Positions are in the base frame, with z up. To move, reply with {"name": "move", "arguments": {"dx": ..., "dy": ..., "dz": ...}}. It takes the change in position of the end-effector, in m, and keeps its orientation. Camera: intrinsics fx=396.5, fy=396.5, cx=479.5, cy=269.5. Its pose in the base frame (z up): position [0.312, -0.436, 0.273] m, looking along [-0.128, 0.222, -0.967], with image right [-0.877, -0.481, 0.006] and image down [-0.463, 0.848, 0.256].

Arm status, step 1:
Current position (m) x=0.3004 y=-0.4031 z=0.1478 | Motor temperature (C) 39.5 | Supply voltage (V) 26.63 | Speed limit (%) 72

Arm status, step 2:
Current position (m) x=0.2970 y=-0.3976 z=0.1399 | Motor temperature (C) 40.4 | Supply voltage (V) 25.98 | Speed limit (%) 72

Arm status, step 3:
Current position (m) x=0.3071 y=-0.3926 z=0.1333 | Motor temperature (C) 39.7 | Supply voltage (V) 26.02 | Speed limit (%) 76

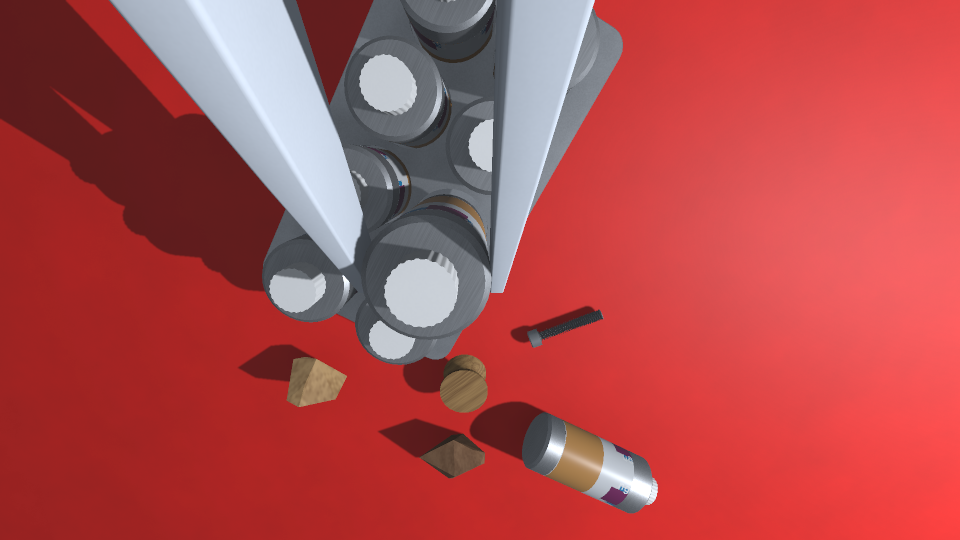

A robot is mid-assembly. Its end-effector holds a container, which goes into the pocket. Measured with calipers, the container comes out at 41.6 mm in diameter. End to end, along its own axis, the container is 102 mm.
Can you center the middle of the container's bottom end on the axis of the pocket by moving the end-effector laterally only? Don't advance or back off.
{"name": "move", "arguments": {"dx": -0.0002, "dy": -0.0005, "dz": 0.0000}}
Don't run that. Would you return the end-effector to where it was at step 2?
{"name": "move", "arguments": {"dx": -0.0101, "dy": -0.0050, "dz": 0.0066}}
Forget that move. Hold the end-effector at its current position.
{"name": "move", "arguments": {"dx": 0.0000, "dy": 0.0000, "dz": 0.0000}}
